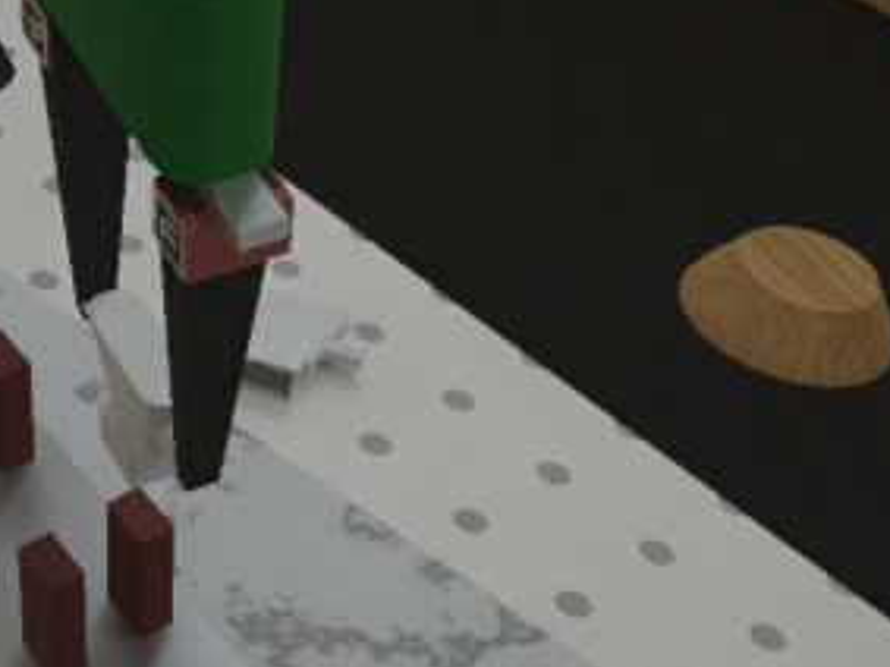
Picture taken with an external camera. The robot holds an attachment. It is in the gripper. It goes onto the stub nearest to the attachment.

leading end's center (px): x=141, y=454
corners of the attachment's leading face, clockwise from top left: x=98, y=435, x=151, y=419, x=184, y=473, x=131, y=490

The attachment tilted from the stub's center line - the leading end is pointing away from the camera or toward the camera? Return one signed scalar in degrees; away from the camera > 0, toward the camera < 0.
-3

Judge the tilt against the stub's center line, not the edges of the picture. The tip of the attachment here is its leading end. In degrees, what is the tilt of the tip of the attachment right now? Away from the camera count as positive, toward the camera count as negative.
-3°
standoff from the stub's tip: 29.2 mm
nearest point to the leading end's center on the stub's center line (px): x=140, y=446
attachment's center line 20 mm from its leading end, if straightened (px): x=141, y=404
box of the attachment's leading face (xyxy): [98, 419, 184, 490]

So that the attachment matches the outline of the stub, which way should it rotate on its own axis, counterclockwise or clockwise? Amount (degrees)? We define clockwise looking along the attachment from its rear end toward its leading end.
11° counterclockwise
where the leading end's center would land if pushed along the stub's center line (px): x=141, y=522

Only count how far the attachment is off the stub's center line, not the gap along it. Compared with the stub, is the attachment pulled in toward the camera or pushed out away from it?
Pulled in

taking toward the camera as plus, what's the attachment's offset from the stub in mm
+2.7 mm
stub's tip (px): x=140, y=514
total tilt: 3°
